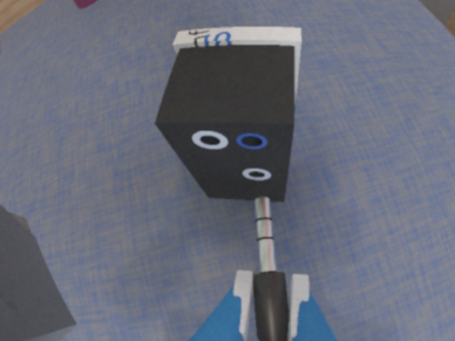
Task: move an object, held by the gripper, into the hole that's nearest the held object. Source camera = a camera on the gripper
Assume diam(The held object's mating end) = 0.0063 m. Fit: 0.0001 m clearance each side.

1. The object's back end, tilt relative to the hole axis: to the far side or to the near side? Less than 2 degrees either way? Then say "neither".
near side
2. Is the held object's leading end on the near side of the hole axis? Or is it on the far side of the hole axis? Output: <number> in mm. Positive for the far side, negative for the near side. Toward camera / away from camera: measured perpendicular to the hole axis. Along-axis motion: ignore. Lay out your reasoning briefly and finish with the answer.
Tip at (261, 198), hole at (256, 174)
Gap along the axis ≈ 8.5 mm
Pushed straight in, it lands at (263, 178)
Its miss has a component of 3.5 px to the far side
Scale that way ≈ 0.95 px/mm
Offset = 3.5 / 0.95 = 3.7 mm
So: +3.7
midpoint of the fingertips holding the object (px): (272, 281)
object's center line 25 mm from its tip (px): (267, 261)
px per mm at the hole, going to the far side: 1.0
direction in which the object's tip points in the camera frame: [-0.08, -0.92, 0.39]
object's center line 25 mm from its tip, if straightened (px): (256, 262)
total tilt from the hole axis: 12 degrees
